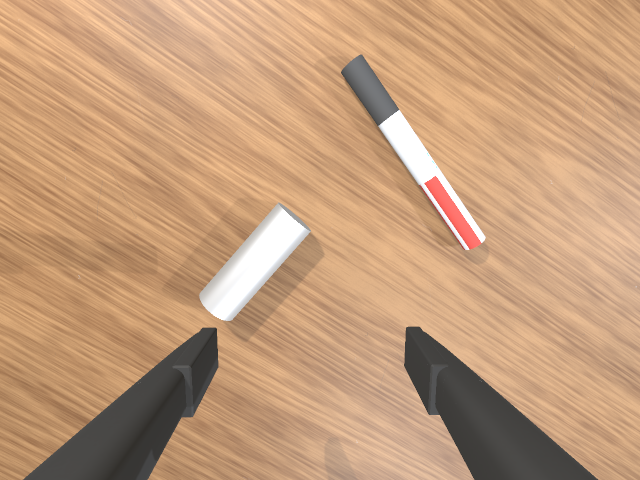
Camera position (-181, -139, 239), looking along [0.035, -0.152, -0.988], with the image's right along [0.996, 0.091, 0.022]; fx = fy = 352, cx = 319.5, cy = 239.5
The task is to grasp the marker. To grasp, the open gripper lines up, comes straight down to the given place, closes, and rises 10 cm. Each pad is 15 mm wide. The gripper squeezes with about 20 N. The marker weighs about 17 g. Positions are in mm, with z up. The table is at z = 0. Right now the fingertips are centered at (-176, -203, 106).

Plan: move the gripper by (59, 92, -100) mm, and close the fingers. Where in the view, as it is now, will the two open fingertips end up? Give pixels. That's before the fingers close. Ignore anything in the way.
(357, 150) and (472, 151)

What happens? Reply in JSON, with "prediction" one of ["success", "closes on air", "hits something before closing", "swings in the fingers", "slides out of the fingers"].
{"prediction": "success"}

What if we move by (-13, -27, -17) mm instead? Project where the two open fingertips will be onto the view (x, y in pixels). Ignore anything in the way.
(196, 383) and (360, 382)

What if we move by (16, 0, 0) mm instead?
(257, 350) and (442, 349)
